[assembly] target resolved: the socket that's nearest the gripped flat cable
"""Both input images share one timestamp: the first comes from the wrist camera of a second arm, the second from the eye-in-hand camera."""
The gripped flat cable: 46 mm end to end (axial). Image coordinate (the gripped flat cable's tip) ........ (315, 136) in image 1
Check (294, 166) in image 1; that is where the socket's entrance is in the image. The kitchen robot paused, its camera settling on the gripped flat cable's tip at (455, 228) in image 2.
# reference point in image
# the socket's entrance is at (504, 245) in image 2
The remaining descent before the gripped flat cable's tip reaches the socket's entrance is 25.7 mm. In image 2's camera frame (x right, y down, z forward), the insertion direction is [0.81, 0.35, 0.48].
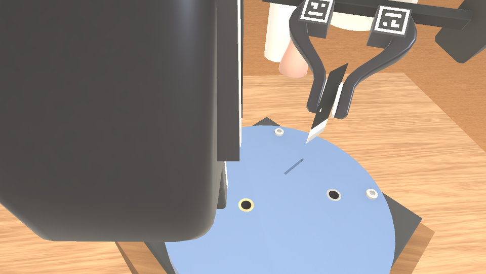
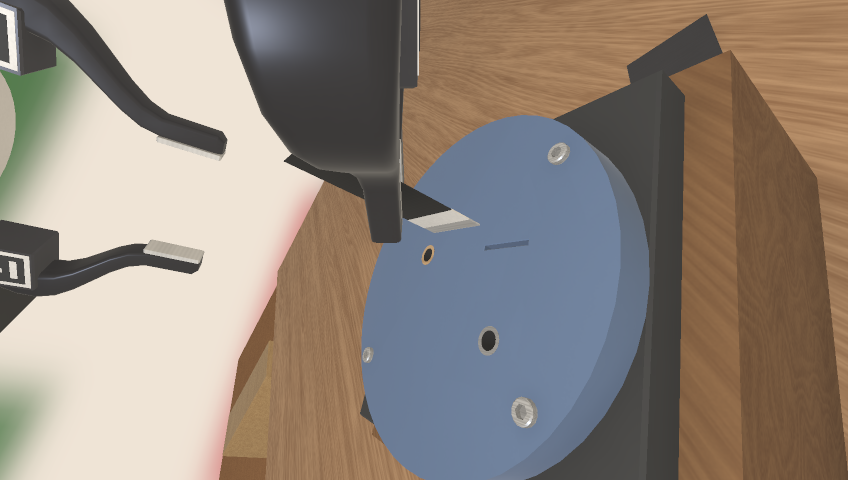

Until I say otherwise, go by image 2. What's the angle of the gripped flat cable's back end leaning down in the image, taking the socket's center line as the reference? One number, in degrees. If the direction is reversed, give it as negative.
-1
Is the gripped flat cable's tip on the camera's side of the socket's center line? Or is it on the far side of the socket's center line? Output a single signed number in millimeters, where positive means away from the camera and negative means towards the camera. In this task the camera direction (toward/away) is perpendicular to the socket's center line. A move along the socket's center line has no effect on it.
-8
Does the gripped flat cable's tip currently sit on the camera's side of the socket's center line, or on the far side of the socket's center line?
Camera's side
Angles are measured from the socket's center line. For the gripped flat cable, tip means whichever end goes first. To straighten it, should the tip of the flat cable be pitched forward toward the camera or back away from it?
The tip should be pitched forward toward the camera.
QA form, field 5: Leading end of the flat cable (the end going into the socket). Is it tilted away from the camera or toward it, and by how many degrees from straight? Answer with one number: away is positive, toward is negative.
4°
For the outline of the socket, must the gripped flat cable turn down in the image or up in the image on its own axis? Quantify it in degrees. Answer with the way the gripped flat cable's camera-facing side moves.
0°
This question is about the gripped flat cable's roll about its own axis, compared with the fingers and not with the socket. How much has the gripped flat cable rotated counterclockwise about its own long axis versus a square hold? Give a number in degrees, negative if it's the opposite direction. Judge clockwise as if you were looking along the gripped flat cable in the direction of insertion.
-24
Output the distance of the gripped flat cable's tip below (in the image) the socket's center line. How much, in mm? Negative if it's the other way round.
2
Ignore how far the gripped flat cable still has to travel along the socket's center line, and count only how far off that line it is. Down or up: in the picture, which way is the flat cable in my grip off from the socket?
down
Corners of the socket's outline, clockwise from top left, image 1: (283, 172), (301, 158), (303, 159), (285, 174)
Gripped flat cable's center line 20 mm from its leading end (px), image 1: (324, 109)
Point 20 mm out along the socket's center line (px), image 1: (299, 144)
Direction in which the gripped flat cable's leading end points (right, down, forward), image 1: [-0.10, 0.76, 0.64]
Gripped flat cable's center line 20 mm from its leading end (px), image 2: (397, 199)
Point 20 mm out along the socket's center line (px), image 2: (458, 223)
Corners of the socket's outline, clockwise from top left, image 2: (484, 245), (528, 239), (527, 244), (483, 249)
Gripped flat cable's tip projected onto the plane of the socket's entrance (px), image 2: (519, 258)
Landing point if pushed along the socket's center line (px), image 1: (306, 164)
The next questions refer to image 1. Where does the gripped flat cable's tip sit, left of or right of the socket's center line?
Right
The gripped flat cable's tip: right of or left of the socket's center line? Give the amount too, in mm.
8 mm right
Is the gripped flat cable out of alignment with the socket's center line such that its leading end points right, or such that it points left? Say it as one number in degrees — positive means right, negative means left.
-2
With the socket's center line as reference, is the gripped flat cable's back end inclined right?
Yes
